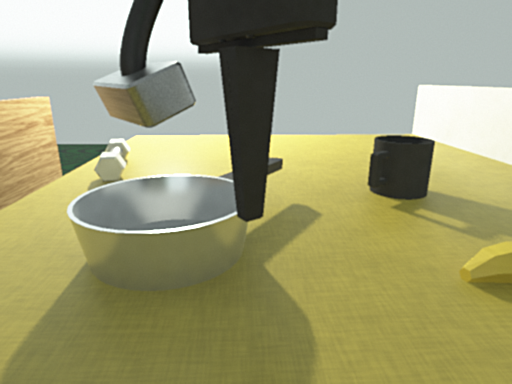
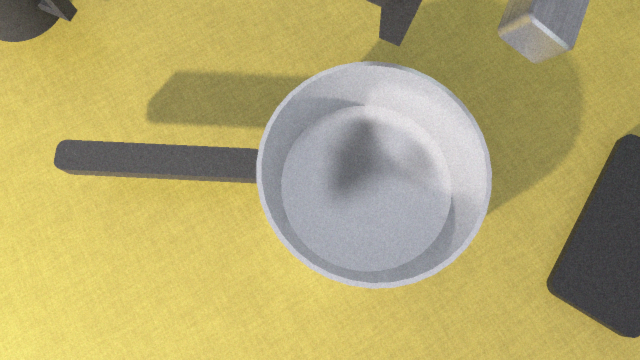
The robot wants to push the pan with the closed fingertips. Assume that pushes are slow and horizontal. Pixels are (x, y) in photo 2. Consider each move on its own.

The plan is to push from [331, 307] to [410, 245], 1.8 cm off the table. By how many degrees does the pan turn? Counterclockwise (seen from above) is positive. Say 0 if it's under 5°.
29

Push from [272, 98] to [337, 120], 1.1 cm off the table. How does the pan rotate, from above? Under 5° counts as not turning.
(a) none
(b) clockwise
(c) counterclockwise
b

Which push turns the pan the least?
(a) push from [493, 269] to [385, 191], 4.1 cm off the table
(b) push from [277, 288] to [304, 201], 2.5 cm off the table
(a)

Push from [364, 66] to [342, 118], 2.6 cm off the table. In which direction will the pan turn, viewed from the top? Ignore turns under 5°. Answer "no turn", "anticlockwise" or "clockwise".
anticlockwise

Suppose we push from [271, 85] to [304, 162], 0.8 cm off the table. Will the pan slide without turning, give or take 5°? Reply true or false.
false

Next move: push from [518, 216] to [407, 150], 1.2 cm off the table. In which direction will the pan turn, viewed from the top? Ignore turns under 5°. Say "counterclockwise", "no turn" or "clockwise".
counterclockwise

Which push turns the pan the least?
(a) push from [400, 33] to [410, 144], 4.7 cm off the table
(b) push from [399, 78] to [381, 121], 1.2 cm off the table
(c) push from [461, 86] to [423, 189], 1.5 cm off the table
(b)
